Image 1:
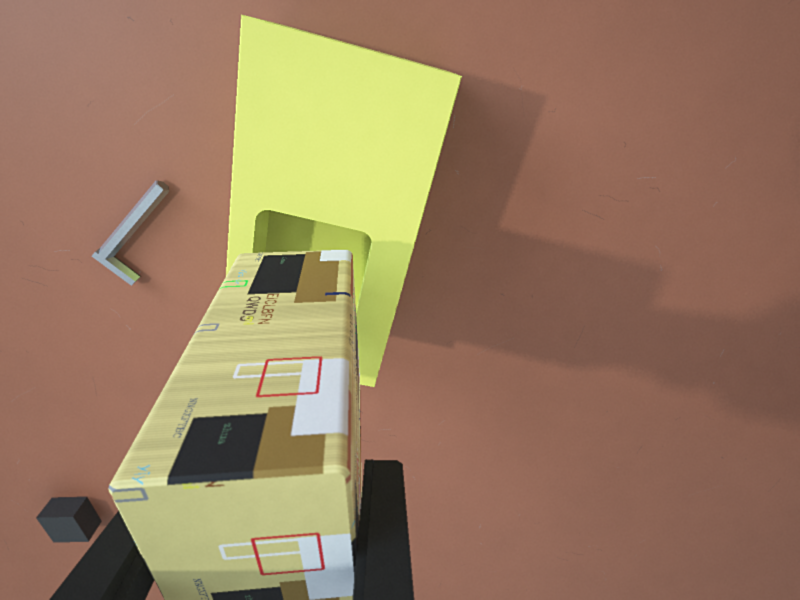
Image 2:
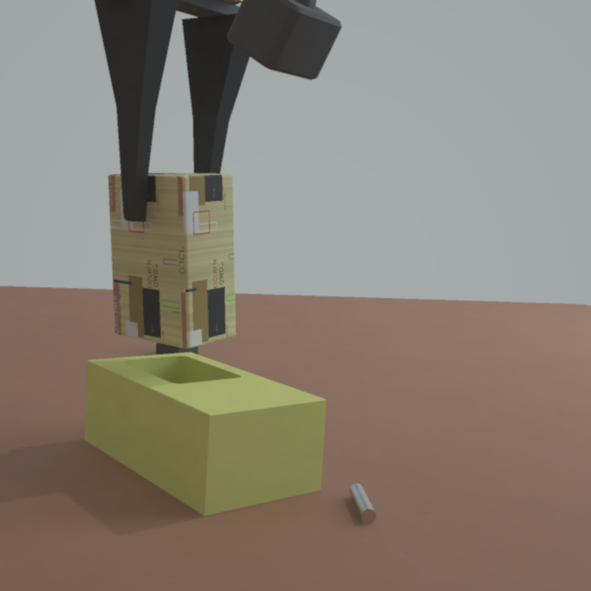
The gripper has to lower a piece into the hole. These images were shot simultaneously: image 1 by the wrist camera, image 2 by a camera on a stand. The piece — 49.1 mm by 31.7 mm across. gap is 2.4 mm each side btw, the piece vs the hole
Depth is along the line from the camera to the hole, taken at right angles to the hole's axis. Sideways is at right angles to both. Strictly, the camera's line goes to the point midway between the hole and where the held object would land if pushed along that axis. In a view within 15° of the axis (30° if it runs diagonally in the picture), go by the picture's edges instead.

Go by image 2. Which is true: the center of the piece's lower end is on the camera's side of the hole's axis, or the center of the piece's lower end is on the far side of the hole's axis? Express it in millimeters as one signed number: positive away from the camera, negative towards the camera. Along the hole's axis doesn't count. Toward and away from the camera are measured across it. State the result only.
-1
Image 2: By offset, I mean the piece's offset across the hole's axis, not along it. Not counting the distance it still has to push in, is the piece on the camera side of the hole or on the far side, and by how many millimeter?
On the camera side, 1 mm.
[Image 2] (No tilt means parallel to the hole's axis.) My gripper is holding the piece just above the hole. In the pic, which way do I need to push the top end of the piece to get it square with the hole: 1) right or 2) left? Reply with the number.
1
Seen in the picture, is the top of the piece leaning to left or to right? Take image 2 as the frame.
left
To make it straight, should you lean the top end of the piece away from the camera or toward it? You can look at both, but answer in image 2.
away
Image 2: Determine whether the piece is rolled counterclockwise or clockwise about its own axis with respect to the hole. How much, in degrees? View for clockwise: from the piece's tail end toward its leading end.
Counterclockwise, 14°
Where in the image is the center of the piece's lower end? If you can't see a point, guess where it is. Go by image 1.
[304, 324]
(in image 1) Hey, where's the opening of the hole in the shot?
[304, 295]
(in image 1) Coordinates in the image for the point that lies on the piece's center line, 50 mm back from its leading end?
[280, 458]
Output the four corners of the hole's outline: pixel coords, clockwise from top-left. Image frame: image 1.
[256, 206], [374, 234], [343, 368], [243, 348]
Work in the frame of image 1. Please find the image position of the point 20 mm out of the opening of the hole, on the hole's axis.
[291, 328]
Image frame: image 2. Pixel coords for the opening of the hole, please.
[180, 368]
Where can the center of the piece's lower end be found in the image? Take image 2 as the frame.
[175, 335]
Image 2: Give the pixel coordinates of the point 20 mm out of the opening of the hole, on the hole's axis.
[182, 326]
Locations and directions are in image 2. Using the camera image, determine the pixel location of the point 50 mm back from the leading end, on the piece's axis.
[171, 227]
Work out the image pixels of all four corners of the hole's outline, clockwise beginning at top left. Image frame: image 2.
[118, 360], [184, 355], [245, 377], [174, 384]
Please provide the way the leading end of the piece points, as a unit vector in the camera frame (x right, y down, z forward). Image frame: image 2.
[0.01, 0.98, 0.17]
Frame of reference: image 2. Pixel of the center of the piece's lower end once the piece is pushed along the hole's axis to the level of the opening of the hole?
[173, 368]
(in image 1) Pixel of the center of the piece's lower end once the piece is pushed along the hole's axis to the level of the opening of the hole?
[313, 299]
